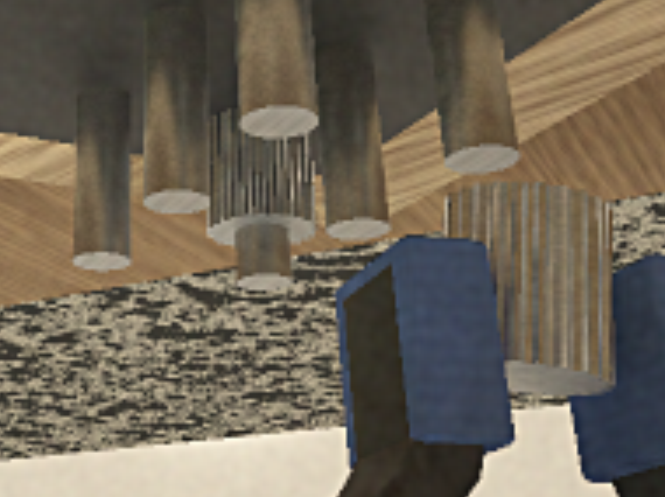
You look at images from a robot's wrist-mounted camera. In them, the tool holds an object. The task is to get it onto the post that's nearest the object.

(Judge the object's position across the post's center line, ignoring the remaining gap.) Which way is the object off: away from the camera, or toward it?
toward

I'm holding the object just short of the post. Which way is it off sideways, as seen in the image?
Right.

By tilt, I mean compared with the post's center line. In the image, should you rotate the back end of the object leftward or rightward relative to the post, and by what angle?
Rightward, 9°

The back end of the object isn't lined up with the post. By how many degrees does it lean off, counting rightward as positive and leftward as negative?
-9°
